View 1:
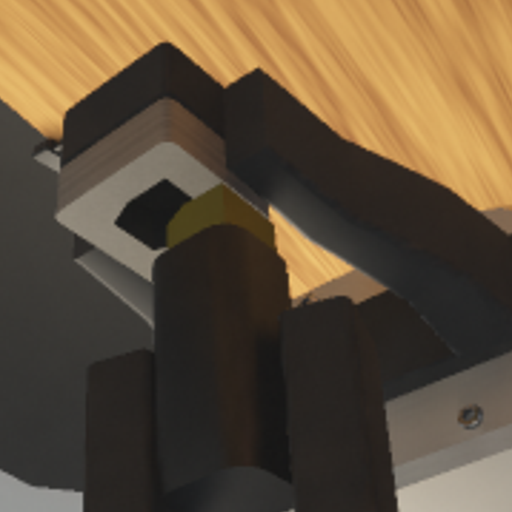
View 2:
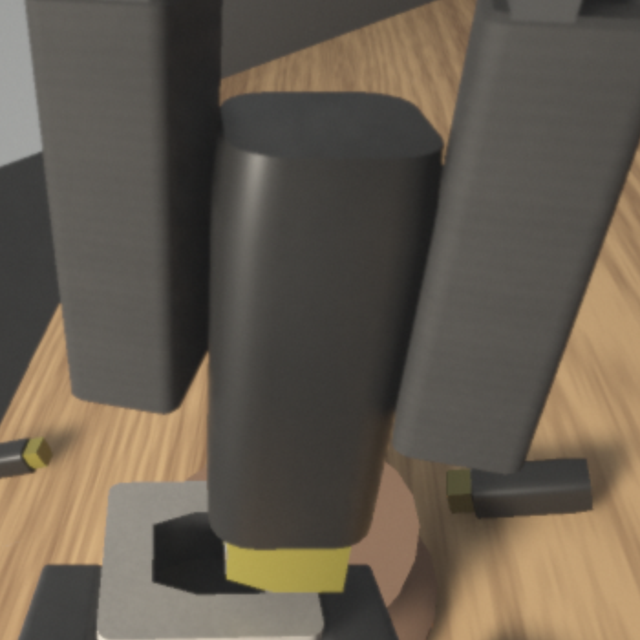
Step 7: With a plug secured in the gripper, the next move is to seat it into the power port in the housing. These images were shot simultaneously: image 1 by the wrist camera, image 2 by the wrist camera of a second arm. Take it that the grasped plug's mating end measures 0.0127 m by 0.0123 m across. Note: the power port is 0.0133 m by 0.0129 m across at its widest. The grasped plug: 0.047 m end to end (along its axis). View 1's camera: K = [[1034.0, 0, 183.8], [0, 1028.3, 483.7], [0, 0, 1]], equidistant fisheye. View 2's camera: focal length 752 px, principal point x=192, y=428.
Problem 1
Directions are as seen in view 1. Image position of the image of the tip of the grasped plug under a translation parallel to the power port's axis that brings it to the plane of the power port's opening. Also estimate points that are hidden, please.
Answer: x=215, y=204

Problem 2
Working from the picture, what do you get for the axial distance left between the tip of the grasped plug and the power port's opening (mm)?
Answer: 3 mm

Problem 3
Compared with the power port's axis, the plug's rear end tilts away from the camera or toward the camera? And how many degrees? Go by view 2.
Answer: toward, 1°

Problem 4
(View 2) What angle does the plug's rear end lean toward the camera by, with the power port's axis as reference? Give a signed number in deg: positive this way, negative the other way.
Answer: 1

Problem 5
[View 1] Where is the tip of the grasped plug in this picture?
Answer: x=216, y=220

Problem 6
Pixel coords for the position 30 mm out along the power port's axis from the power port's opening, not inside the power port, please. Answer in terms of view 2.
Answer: x=210, y=334

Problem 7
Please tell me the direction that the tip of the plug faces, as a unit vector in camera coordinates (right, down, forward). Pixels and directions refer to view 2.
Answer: [0.00, 0.78, 0.63]

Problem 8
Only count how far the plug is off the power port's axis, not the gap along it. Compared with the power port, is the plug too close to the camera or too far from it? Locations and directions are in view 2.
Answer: Too close

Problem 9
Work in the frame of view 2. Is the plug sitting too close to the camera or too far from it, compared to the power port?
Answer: Too close

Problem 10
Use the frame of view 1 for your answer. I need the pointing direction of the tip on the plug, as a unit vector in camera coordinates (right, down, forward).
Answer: [-0.03, -0.89, 0.45]

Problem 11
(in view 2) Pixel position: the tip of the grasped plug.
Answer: x=278, y=549

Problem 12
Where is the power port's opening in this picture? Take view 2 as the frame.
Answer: x=206, y=551

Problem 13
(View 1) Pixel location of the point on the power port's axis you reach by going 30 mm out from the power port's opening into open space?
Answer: x=165, y=377

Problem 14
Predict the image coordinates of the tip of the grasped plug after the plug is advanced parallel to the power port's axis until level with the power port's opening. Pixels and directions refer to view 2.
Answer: x=276, y=568

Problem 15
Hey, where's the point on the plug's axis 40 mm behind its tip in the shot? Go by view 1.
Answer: x=232, y=450

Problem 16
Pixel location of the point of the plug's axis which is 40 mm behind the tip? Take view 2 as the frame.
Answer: x=315, y=214

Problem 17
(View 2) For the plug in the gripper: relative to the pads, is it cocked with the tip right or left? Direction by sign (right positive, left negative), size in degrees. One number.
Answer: 0

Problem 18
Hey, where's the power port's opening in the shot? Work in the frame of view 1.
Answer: x=163, y=218
